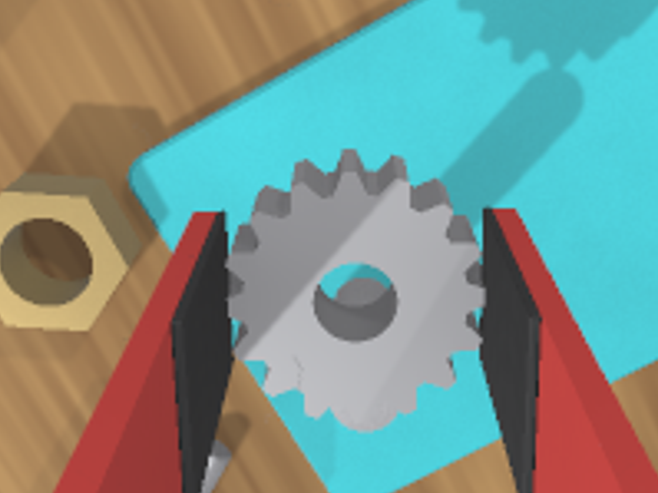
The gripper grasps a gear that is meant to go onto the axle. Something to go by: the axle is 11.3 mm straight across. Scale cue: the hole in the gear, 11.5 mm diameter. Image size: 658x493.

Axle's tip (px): (365, 399)
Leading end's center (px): (355, 269)
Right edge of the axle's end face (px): (401, 398)
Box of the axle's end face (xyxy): [329, 366, 401, 431]
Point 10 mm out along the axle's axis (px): (366, 430)
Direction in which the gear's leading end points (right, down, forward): [-0.02, -0.31, 0.95]
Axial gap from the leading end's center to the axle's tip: 1.6 mm
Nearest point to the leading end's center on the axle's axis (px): (365, 404)
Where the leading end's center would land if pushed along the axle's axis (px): (355, 266)

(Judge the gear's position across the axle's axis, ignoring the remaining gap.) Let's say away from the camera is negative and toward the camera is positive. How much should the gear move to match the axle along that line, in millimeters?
-22.0 mm
